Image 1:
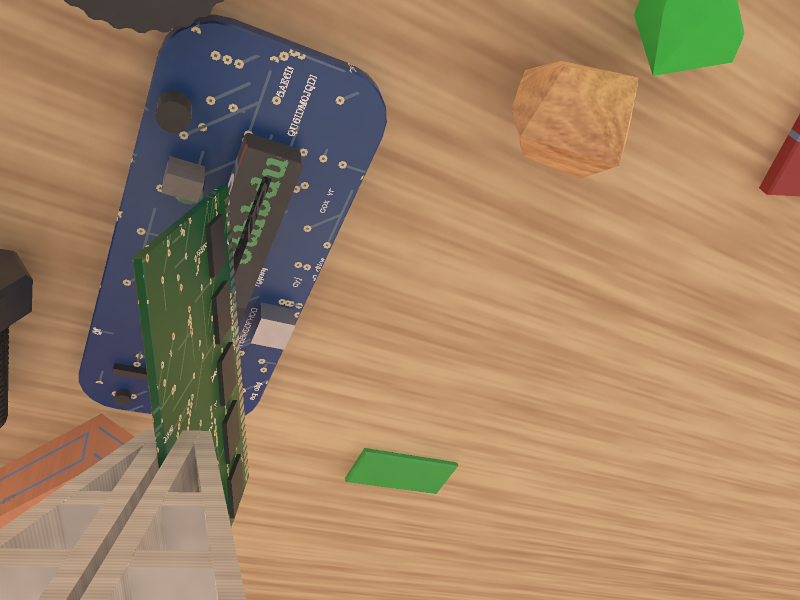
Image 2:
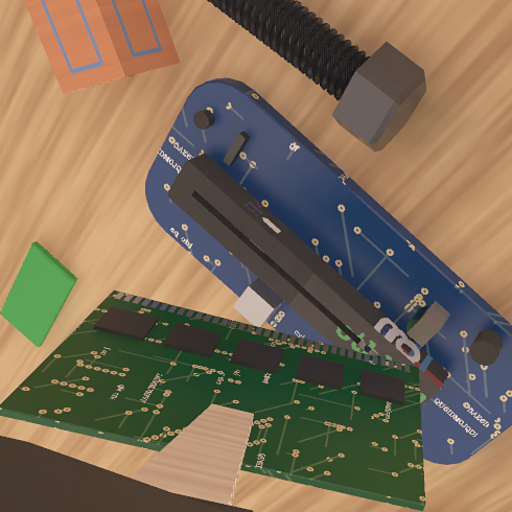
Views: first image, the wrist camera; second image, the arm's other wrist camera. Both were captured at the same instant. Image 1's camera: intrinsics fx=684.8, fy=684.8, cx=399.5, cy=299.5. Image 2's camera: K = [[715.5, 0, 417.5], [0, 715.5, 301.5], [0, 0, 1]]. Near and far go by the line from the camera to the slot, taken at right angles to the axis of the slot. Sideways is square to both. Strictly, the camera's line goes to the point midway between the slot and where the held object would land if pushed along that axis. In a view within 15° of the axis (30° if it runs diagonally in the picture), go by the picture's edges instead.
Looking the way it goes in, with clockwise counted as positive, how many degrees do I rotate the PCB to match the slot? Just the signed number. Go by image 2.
+22
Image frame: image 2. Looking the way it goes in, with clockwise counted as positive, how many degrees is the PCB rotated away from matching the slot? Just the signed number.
-22
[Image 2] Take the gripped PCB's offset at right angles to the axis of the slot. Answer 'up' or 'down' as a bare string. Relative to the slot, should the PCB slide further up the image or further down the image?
up
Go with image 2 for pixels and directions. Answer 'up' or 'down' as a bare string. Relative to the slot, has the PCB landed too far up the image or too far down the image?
down
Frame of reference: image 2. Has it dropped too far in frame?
Yes
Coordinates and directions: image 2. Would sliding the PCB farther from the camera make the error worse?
Yes
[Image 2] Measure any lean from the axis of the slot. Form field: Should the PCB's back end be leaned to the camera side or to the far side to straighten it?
The back end should be leaned 19° to the far side.
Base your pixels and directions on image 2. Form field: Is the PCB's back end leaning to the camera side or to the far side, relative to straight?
The back end leans 19° to the camera side.
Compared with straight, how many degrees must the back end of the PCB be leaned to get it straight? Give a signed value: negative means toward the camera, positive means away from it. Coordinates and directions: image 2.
+19°
